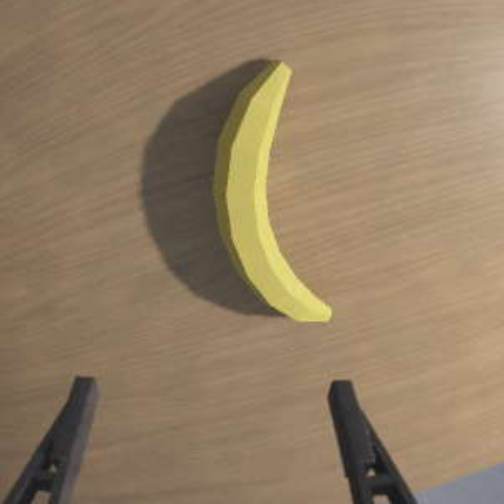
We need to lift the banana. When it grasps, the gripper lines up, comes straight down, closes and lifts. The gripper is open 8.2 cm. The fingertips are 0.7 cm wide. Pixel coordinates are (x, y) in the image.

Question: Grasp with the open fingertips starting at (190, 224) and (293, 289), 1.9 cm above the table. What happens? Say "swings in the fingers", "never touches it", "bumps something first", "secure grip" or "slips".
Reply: bumps something first
